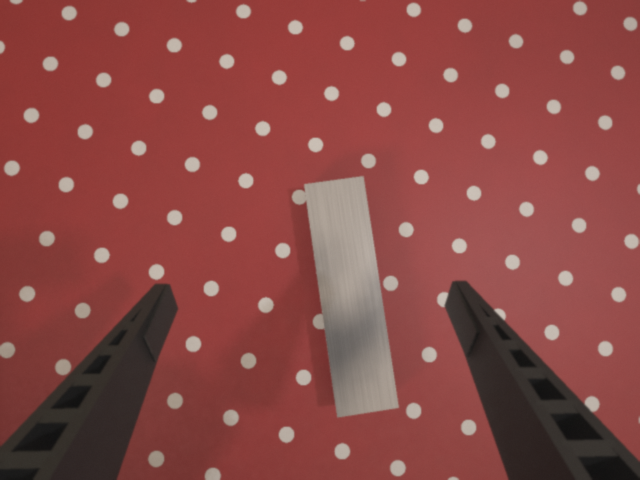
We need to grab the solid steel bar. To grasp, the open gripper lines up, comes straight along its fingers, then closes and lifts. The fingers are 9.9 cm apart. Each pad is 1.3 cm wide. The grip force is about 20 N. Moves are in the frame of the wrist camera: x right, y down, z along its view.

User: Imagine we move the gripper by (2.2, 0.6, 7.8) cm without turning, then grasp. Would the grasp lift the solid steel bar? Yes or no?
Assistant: Yes

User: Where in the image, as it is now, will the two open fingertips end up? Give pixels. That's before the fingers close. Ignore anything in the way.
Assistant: (268, 284) and (435, 283)

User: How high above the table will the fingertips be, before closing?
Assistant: 1.0 cm

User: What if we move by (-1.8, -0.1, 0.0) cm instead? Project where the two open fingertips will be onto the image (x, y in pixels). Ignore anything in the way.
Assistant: (124, 292) and (398, 289)

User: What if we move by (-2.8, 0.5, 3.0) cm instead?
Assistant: (138, 295) and (360, 293)
